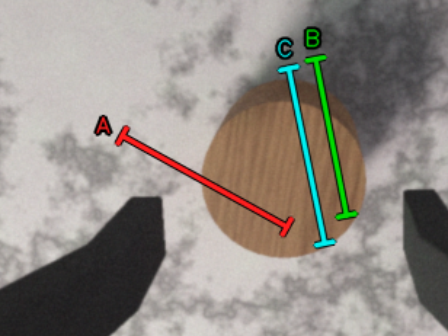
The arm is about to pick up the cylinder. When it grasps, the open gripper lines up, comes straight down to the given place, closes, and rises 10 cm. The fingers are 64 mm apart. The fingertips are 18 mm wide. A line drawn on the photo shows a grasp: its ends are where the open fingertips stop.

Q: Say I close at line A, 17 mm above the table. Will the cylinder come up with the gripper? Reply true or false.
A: false
